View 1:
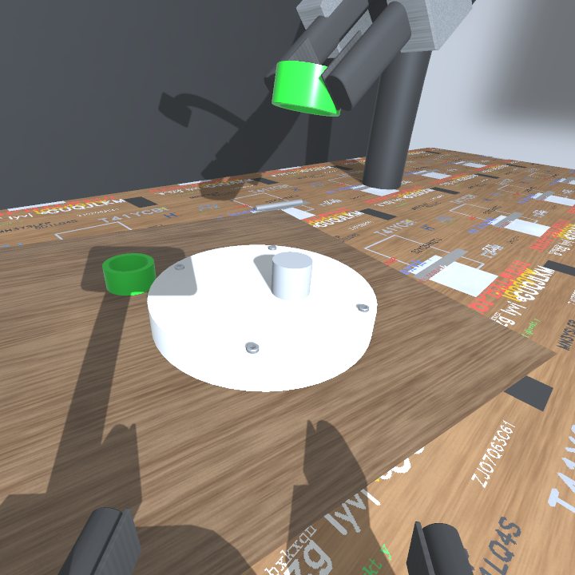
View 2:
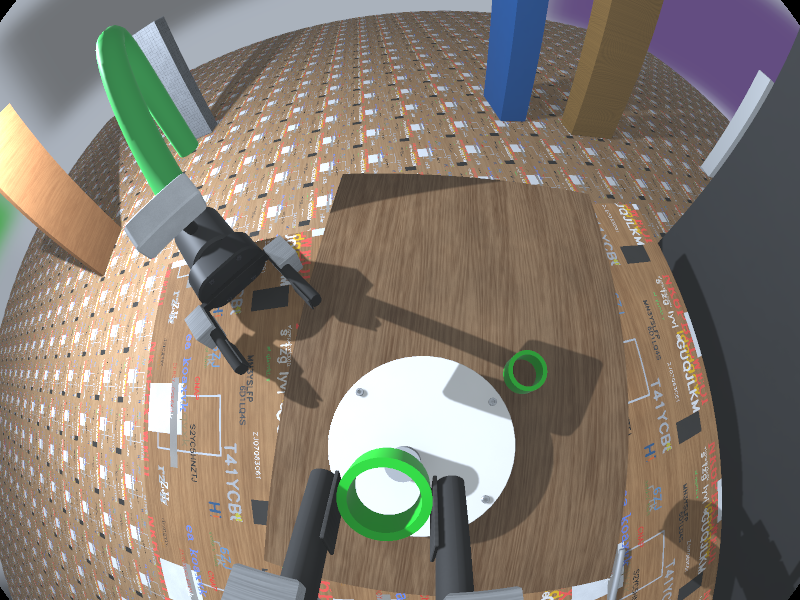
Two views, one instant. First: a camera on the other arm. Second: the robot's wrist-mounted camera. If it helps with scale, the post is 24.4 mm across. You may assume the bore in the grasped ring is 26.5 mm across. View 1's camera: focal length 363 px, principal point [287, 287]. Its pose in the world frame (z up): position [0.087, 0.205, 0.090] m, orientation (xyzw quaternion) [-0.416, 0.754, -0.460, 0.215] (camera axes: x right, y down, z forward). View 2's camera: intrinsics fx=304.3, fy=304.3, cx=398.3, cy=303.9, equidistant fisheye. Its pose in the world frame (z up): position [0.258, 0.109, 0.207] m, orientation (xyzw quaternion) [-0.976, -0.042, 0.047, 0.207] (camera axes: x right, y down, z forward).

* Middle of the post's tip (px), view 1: [292, 259]
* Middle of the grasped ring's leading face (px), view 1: [305, 110]
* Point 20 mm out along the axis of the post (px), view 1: [294, 228]
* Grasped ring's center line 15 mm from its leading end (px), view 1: [311, 75]
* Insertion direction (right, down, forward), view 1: [-0.06, 0.87, 0.48]
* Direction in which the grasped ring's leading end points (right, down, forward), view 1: [-0.16, 0.92, 0.36]
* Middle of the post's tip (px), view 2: [402, 464]
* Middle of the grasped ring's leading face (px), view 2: [387, 486]
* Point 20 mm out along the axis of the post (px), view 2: [400, 468]
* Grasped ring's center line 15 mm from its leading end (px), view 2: [384, 499]
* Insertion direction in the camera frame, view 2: [0.07, 0.41, 0.91]
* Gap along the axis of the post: 81 mm
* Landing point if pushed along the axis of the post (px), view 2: [401, 465]
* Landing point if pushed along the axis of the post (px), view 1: [294, 260]

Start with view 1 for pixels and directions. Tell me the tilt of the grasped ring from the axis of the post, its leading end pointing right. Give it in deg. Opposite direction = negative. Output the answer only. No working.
-6

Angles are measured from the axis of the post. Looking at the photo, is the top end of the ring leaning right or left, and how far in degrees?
Right, 6°

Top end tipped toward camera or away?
away

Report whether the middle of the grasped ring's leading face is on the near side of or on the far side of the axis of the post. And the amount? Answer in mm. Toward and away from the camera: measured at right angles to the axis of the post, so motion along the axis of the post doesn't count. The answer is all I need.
0 mm
